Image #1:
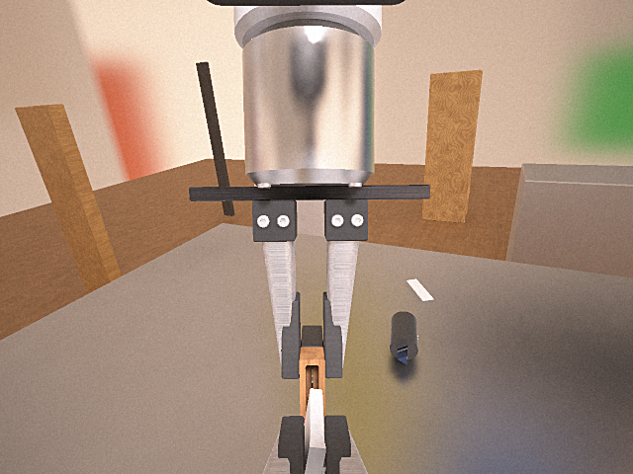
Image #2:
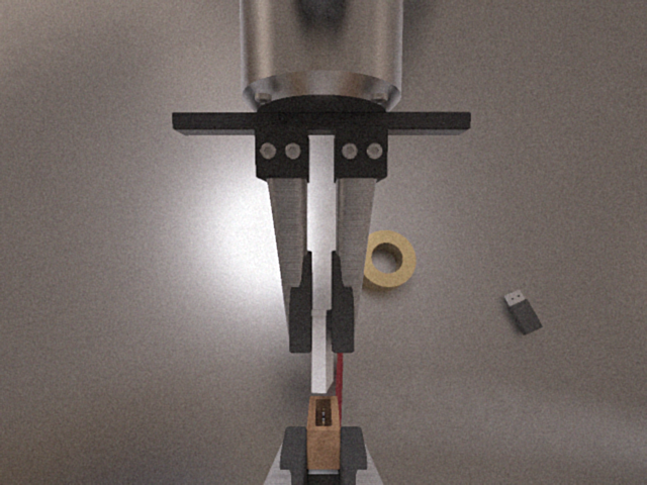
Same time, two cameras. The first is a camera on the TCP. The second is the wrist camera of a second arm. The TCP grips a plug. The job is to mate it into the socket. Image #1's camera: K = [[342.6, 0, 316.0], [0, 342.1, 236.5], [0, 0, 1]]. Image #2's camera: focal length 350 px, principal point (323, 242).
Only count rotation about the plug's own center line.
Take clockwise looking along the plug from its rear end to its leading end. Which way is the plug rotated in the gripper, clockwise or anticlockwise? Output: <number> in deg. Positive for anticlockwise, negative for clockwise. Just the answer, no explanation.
-9
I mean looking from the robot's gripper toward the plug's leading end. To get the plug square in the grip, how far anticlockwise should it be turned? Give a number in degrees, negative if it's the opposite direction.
9
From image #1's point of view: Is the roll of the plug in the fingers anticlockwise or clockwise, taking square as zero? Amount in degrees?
Clockwise, 9°
